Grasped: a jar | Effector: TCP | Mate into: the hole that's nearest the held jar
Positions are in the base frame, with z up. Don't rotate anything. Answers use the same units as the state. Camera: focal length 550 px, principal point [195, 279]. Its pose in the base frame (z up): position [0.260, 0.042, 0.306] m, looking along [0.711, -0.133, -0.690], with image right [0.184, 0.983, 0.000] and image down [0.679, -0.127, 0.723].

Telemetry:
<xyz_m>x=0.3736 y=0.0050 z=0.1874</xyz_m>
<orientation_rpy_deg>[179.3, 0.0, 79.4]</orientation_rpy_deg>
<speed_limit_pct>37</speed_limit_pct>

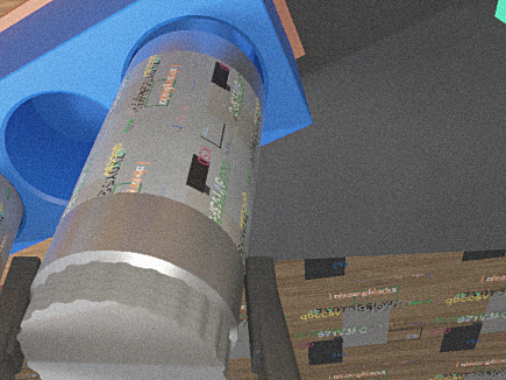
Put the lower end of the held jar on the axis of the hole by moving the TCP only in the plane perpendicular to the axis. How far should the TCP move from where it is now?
x=0.0030 y=-0.0005 z=0.0000
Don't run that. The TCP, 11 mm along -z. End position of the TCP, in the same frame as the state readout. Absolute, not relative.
x=0.3736 y=0.0050 z=0.1764
